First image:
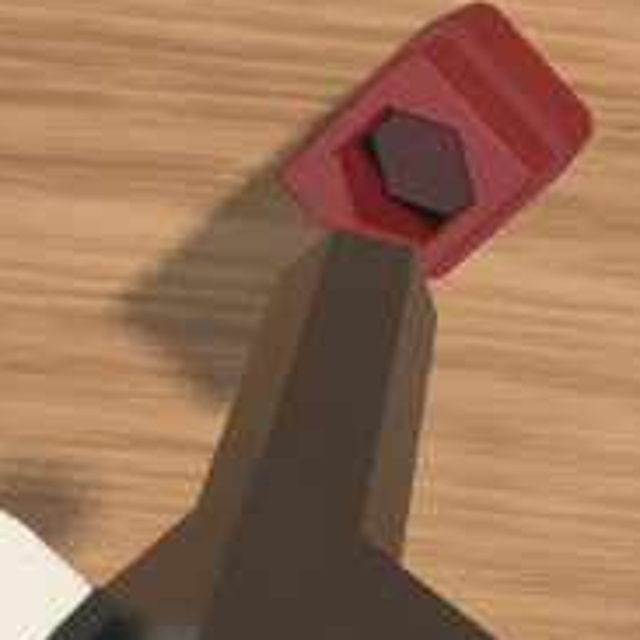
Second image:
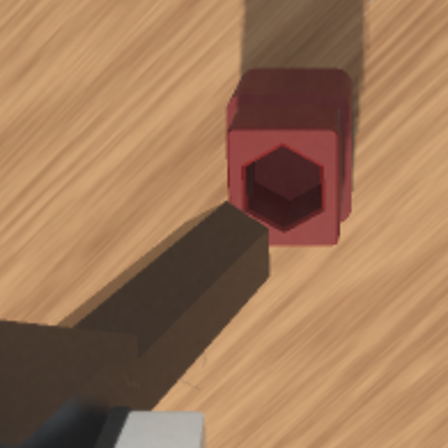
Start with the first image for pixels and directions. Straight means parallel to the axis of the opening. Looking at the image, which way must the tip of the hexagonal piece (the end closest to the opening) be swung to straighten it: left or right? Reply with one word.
right
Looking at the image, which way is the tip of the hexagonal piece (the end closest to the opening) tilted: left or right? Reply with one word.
left
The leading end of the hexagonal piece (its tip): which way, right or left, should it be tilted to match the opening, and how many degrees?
Right, 8°
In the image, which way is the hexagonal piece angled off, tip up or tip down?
Tip up
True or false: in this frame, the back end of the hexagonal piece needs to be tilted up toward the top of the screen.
True
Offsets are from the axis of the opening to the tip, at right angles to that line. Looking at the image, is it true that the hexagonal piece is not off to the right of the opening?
No
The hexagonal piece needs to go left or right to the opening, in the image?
Left
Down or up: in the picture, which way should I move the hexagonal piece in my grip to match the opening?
up
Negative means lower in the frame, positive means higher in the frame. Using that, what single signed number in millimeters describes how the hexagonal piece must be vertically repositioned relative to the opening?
+5 mm
